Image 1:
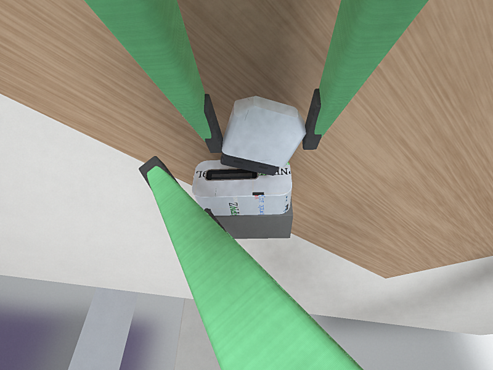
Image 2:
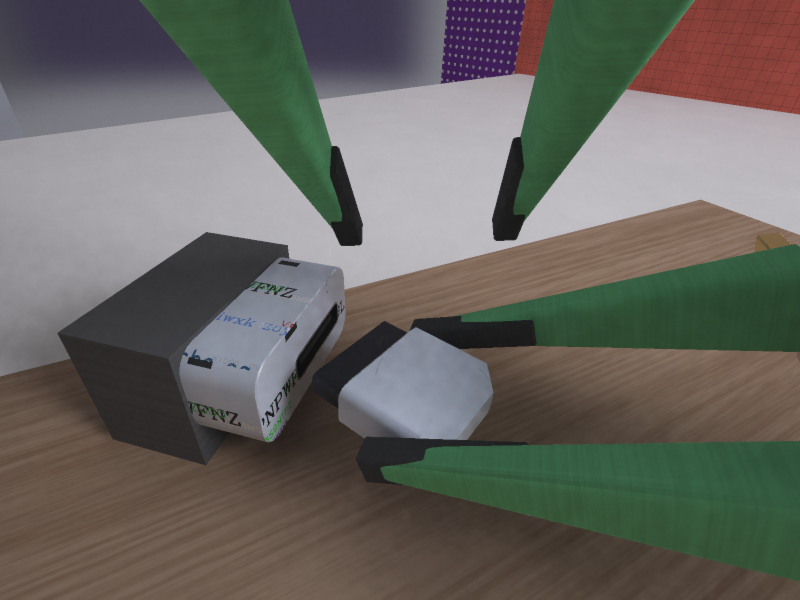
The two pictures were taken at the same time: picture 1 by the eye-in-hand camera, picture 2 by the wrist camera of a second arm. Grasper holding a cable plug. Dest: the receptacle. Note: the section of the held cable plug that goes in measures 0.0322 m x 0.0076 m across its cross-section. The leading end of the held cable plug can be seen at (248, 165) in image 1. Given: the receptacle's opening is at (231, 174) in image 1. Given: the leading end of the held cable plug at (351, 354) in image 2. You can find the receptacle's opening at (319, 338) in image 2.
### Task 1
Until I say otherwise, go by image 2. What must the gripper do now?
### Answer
Swing the cable plug's back end 16° up in the image and 15° farther from the camera, pivoting on its leading end. Move the cable plug 2.7 mm up in the image and 13.6 mm farther from the camera. Then slide it straight in.
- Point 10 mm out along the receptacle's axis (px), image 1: (229, 163)
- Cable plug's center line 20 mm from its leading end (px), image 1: (260, 140)
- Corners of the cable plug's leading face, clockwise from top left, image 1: (220, 154), (274, 166), (275, 176), (219, 164)
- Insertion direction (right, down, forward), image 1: [0.08, 0.59, 0.80]
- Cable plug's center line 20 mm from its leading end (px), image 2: (406, 386)
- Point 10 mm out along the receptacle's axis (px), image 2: (347, 344)
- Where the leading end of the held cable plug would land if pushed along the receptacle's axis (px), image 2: (301, 343)
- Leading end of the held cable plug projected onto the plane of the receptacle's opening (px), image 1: (250, 182)
